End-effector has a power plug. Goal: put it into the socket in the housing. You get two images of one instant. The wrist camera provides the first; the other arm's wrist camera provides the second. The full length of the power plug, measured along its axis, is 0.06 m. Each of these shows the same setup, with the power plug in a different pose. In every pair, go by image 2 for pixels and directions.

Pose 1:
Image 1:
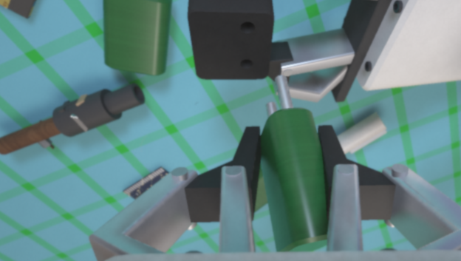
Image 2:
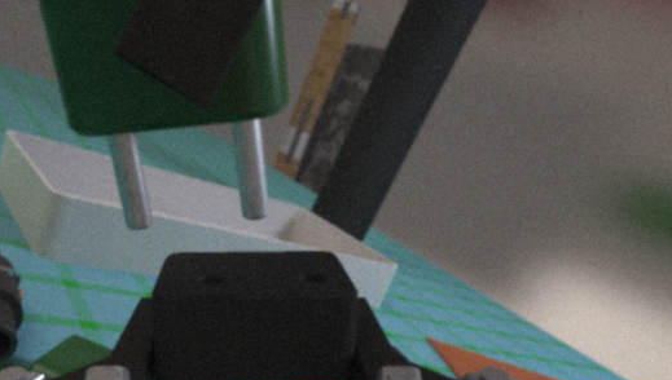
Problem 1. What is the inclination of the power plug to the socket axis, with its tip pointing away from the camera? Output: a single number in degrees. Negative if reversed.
+6.4
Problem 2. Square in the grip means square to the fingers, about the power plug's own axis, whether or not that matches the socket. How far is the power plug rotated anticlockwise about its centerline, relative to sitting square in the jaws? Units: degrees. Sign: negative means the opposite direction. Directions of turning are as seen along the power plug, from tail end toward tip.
-14.5
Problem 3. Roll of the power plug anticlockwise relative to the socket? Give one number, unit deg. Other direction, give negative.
-5.9

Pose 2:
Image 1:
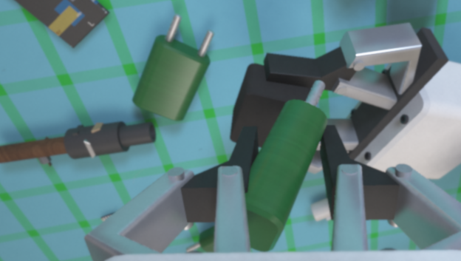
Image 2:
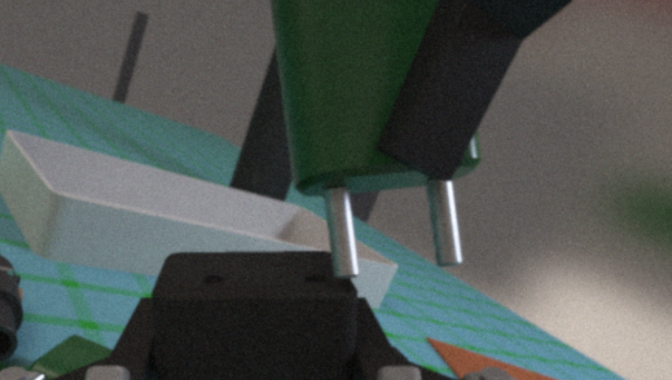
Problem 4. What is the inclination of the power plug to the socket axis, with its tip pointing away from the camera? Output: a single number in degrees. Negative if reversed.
-19.6
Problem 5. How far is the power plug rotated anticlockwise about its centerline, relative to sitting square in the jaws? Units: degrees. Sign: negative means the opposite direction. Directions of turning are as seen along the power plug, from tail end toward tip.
-12.3
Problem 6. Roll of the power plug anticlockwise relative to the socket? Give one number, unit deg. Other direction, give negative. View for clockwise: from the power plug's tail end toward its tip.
+8.0

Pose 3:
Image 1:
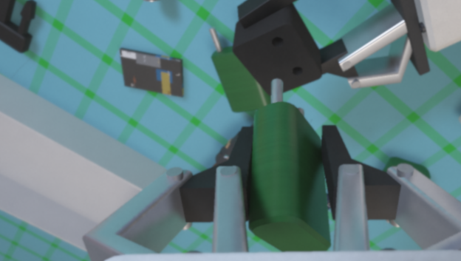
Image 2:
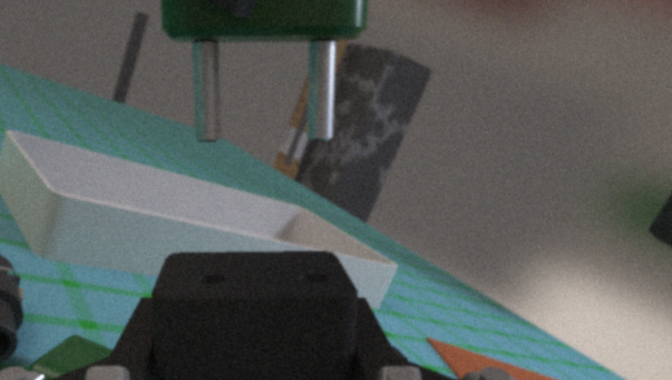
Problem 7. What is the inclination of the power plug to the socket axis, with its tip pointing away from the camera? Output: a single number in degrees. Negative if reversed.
+0.2
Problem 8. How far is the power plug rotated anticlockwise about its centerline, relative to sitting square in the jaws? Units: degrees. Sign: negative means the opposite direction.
+27.2
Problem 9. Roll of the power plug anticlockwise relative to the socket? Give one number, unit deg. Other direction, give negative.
0.0

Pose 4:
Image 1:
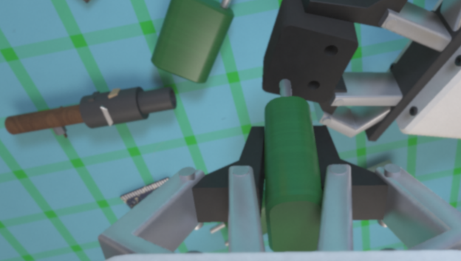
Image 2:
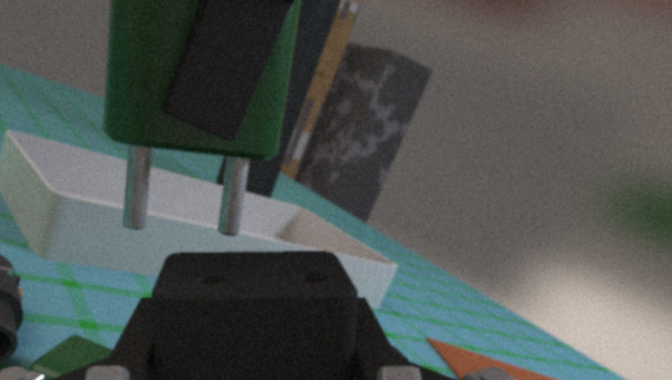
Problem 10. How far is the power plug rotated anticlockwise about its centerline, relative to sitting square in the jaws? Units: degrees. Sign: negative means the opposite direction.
+0.2
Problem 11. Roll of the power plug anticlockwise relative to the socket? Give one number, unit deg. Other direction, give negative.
+17.6

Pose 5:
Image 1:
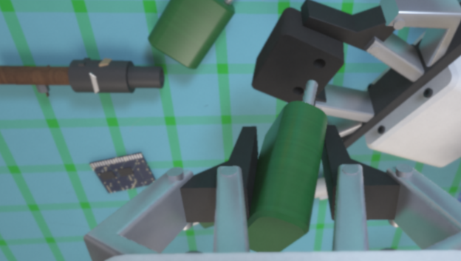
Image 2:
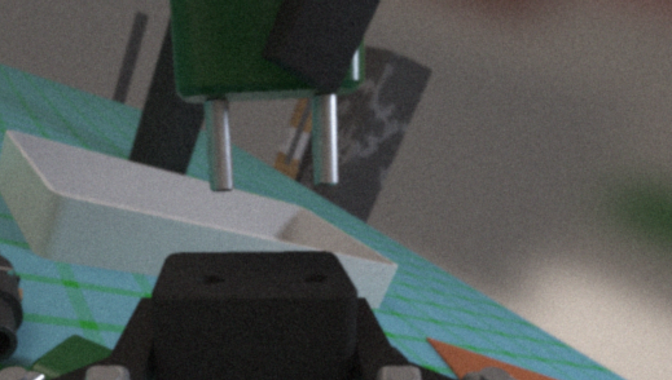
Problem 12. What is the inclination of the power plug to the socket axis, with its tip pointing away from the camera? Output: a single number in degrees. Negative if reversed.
-6.5
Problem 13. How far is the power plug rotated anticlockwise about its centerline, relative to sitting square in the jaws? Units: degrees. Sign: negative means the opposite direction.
-23.9
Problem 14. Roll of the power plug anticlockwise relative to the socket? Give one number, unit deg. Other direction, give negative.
+3.8
